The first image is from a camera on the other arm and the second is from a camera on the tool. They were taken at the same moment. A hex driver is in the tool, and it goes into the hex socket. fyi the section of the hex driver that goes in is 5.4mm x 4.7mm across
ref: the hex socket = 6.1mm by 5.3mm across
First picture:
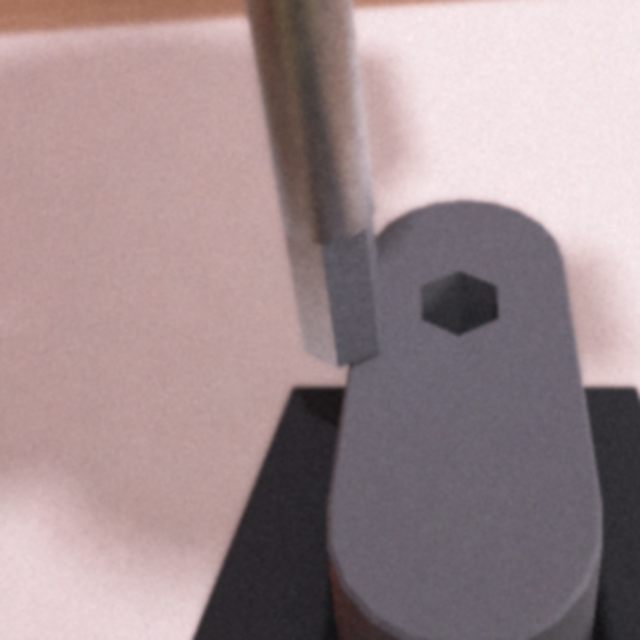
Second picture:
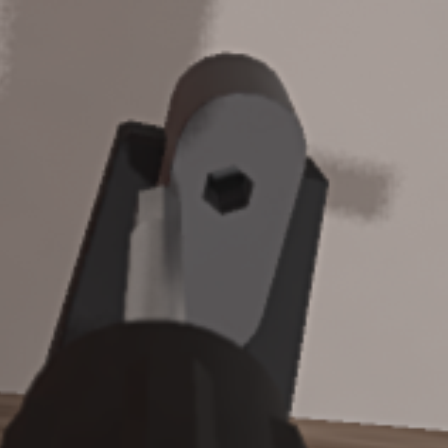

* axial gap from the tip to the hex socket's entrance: 0.2 mm
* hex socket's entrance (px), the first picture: (458,302)
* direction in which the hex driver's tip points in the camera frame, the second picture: [-0.01, -0.34, 0.94]
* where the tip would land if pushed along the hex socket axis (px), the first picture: (345,341)
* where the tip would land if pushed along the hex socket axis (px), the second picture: (157,206)
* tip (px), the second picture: (157,207)

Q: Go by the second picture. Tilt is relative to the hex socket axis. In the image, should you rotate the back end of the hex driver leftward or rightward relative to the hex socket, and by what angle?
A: Rightward, 2°

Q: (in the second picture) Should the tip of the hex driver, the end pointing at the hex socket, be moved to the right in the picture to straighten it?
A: No
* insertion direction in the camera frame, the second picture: [-0.04, -0.35, 0.94]
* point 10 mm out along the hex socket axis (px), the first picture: (458,181)
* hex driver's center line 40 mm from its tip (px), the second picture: (154,394)

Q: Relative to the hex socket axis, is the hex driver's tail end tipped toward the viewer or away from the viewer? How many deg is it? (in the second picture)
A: toward, 1°
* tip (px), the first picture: (345,338)
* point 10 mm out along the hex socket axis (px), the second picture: (236,226)
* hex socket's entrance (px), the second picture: (228,190)

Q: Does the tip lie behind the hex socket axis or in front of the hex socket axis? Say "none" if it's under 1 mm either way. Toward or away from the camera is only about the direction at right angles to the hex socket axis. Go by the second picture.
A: none
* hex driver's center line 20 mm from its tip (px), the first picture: (307,62)

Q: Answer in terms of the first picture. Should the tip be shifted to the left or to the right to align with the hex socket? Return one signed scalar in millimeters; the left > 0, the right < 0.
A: -7.5

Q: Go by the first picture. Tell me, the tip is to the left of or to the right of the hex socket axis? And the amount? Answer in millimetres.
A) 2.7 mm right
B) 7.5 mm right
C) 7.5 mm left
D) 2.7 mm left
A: C
